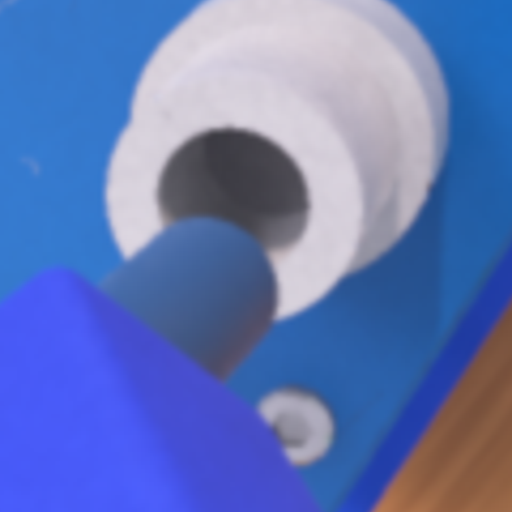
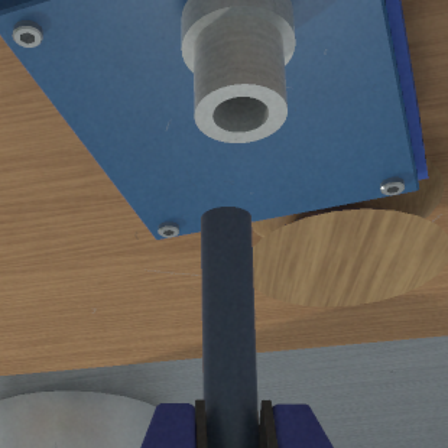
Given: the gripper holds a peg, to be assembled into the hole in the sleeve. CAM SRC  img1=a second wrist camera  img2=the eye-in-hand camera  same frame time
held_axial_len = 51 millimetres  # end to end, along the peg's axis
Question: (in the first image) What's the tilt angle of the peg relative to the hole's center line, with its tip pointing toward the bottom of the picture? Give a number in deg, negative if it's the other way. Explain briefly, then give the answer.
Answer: Tip at [205, 289]
10 mm back along its center line: [152, 341]
If it were straight, that would be at [161, 351]
The difference has a component of 8.5 px toward the top of the picture
At about 19.07 px/mm, that's 8.5 / 19.07 = 0.4 mm
Its back end leans asin(0.4 / 10) = 2° that way, so its tip points toward the bottom of the picture
=> 2

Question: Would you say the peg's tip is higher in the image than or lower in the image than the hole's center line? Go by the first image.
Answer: Higher

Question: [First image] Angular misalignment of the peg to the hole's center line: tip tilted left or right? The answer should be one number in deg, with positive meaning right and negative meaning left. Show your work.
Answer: Tip at [205, 289]
10 mm back along its center line: [152, 341]
If it were straight, that would be at [161, 351]
The difference has a component of 8.9 px left
At about 20.12 px/mm, that's 8.9 / 20.12 = 0.4 mm
Its back end leans asin(0.4 / 10) = 2° that way, so its tip points right
=> 2

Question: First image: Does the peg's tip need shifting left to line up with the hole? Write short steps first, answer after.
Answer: Tip at [205, 289], hole at [232, 201]
Gap along the axis ≈ 20.1 mm
Pushed straight in, it lands at [281, 185]
Its miss has a component of 48.3 px right
Scale that way ≈ 17.05 px/mm
Offset = 48.3 / 17.05 = 2.8 mm
=> Yes

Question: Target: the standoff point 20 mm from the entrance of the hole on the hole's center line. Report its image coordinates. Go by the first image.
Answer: [152, 306]

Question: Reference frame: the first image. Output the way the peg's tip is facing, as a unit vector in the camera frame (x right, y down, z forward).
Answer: [0.41, -0.23, 0.88]

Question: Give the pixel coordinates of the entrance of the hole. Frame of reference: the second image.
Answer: [240, 115]

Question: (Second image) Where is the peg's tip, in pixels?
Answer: [226, 218]

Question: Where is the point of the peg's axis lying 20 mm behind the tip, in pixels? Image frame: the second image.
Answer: [229, 341]

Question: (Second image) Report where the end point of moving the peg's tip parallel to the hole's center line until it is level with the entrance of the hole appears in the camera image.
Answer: [222, 111]
